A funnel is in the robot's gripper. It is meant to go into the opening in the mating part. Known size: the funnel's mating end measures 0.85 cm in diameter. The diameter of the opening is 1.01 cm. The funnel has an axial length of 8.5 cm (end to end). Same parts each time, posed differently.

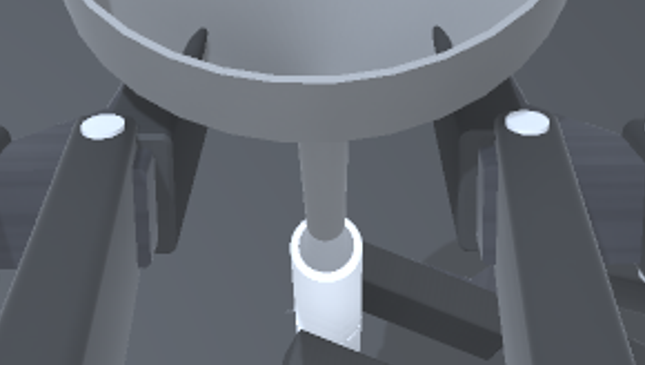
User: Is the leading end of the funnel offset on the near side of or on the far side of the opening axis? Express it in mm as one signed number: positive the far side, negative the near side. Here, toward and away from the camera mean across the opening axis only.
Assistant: 0.0
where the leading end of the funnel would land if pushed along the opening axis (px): (326, 245)

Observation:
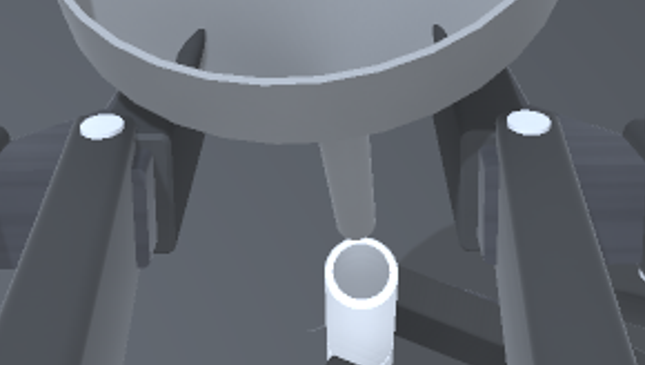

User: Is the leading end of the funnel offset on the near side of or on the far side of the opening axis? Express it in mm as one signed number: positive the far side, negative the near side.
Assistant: 4.6
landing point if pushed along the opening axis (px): (355, 245)

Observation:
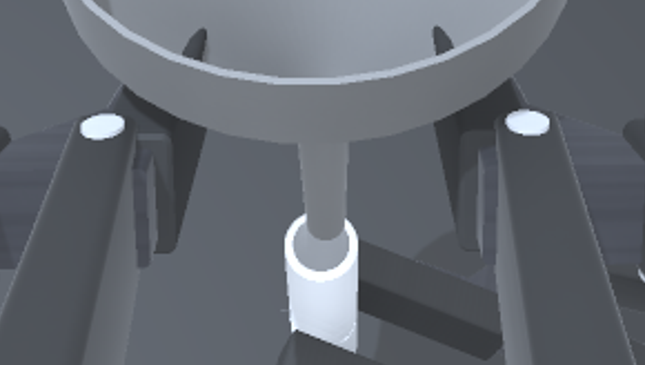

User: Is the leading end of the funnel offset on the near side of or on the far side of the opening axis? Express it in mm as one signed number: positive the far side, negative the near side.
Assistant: 2.0
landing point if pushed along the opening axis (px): (326, 232)

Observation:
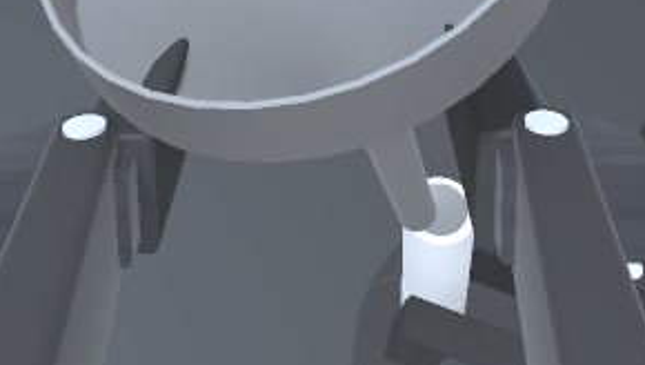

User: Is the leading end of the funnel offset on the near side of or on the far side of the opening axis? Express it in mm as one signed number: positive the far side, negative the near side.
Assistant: -3.4
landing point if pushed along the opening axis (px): (416, 224)
